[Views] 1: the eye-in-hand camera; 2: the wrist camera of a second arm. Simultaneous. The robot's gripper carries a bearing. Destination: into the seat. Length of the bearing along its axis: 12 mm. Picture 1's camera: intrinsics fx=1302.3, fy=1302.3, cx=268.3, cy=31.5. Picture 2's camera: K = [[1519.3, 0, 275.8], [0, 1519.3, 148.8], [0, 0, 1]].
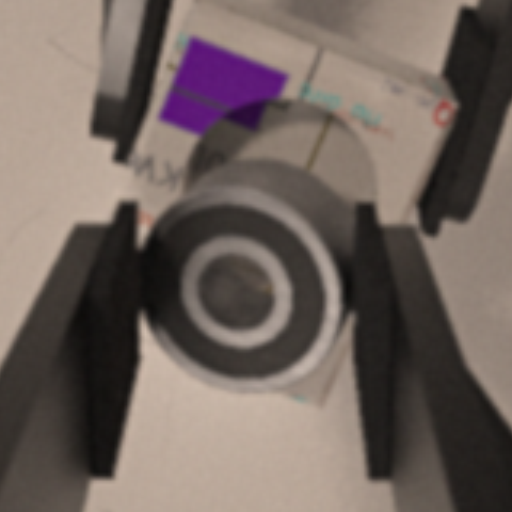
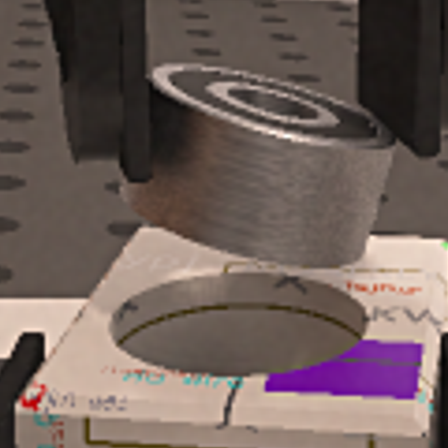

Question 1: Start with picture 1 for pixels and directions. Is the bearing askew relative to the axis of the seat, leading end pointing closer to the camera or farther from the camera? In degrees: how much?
0°
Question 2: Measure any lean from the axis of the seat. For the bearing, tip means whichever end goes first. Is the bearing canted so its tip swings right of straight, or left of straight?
Right
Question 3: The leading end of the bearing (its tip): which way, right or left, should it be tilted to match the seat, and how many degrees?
Left, 16°
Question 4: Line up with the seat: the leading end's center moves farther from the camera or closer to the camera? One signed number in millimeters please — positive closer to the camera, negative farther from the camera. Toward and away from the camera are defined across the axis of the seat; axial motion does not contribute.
5.4
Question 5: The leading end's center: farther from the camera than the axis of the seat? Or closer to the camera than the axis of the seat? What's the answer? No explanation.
Farther
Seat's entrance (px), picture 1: (279, 193)
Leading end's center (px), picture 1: (266, 255)
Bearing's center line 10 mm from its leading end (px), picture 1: (242, 285)
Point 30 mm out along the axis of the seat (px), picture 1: (280, 280)
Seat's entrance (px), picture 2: (239, 320)
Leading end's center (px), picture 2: (242, 218)
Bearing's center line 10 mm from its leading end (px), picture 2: (267, 126)
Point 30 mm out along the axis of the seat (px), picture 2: (232, 26)
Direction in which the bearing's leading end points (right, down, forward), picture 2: [-0.26, 0.94, 0.22]
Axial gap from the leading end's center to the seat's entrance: 8.8 mm
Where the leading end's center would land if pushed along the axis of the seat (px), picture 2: (244, 298)
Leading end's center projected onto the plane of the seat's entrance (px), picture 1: (266, 231)
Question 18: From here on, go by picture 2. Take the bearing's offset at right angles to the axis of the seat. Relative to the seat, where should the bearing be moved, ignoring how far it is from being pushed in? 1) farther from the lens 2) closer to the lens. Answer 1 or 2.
2
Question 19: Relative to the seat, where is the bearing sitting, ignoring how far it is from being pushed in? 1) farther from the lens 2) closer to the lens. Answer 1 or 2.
1
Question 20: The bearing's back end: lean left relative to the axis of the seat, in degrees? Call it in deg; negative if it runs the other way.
-16
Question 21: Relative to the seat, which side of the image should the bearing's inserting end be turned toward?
Right
